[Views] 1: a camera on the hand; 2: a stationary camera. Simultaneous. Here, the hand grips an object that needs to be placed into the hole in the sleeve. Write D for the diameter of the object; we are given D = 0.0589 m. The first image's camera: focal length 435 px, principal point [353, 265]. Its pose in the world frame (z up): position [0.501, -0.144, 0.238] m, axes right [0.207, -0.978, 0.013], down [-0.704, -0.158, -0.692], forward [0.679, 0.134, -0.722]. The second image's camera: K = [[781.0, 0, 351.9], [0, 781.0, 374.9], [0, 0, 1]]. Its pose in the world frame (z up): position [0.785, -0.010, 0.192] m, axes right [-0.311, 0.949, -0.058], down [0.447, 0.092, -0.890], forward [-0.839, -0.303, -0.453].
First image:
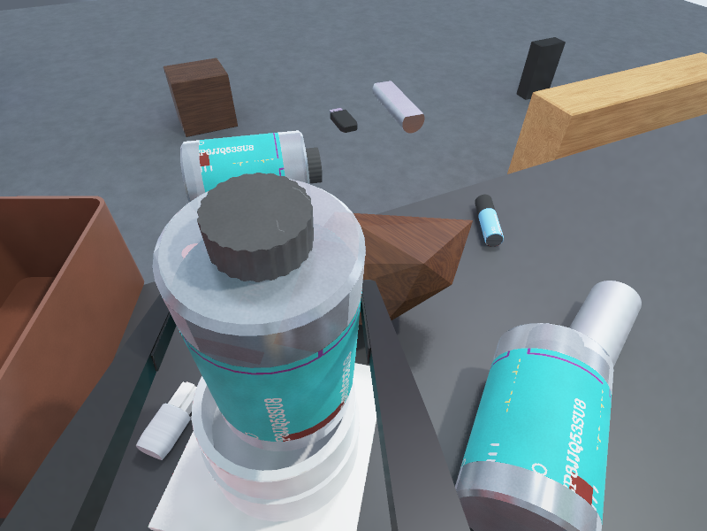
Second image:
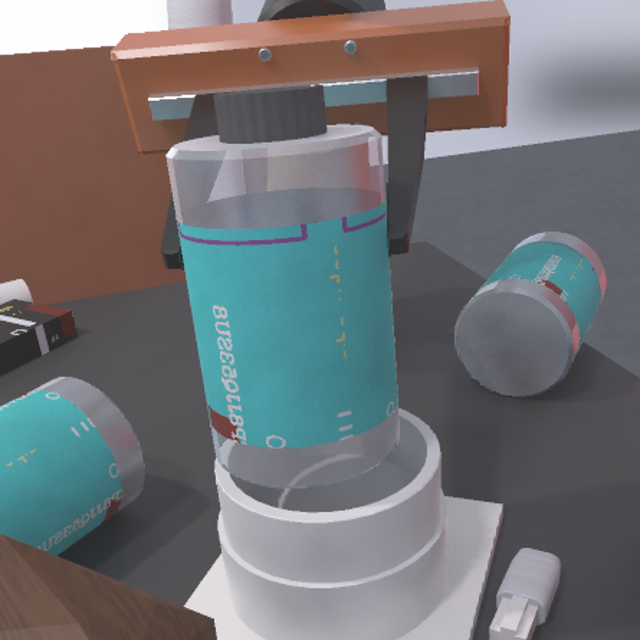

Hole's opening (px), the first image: [275, 395]
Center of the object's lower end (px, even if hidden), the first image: [286, 384]
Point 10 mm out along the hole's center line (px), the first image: [272, 384]
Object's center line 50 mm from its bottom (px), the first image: [276, 325]
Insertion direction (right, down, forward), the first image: [-0.01, 0.69, 0.72]
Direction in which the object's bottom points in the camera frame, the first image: [-0.04, 0.63, 0.77]
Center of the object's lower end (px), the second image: [308, 444]
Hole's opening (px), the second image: [327, 451]
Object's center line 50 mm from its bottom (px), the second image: [291, 293]
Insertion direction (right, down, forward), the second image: [0.06, 0.89, 0.45]
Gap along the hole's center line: 4.7 mm
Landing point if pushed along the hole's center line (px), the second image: [309, 456]
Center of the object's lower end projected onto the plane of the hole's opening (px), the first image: [287, 389]
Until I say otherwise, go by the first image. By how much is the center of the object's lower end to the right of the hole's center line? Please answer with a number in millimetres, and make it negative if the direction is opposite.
6.0
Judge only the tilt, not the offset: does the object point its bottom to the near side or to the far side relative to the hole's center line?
Far side
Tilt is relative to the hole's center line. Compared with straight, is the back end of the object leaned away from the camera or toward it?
Toward the camera
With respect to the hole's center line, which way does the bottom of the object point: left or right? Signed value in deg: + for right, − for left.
0
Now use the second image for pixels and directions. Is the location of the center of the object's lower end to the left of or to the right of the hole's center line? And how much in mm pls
Left, 5.8 mm
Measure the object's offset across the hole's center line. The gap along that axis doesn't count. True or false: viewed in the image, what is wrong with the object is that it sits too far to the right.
False
